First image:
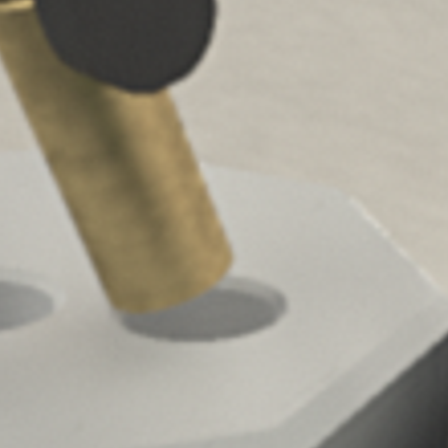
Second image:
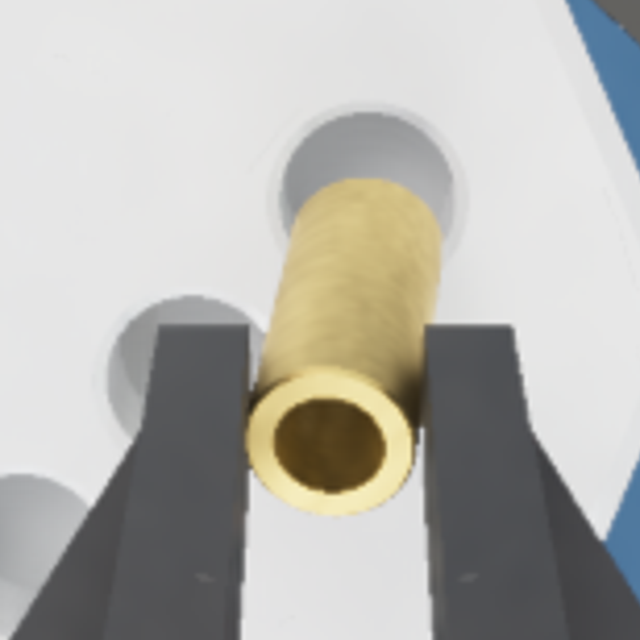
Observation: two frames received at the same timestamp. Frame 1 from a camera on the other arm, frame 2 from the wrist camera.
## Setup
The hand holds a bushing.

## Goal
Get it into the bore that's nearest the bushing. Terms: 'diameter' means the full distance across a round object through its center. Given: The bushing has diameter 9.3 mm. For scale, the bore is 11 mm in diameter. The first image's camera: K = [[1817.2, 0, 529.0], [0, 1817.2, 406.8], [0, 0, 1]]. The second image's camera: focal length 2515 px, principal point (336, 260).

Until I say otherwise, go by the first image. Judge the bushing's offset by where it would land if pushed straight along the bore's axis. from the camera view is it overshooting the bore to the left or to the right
to the left

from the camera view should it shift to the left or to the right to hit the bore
to the right

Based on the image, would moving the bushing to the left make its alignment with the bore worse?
Yes

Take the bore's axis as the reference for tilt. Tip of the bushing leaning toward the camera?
No

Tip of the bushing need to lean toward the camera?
Yes

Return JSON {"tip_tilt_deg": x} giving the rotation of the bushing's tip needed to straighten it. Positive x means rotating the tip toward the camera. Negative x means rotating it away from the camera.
{"tip_tilt_deg": 5.4}

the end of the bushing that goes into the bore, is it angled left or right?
right

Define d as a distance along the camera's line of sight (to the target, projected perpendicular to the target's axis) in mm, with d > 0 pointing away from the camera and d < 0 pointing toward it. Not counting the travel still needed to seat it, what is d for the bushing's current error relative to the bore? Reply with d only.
-1.2

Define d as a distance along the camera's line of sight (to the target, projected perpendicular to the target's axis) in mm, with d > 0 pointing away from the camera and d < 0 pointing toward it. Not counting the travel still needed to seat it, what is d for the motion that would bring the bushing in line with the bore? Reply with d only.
1.2
